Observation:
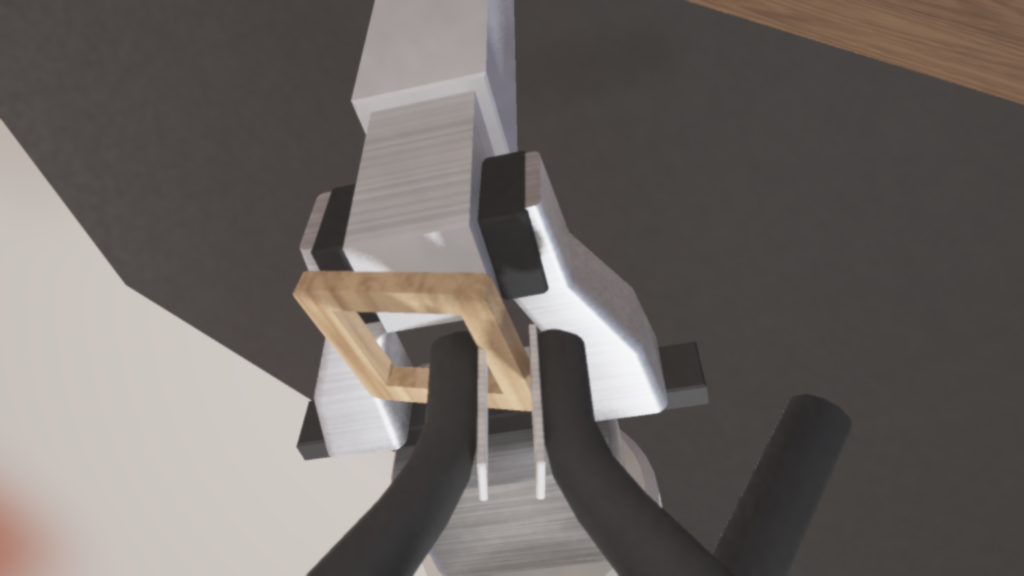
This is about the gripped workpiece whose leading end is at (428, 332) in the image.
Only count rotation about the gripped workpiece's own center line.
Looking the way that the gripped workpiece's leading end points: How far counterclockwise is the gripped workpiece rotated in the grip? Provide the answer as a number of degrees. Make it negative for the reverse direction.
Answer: 16

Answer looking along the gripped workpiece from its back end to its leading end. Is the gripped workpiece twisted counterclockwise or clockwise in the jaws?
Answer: counterclockwise
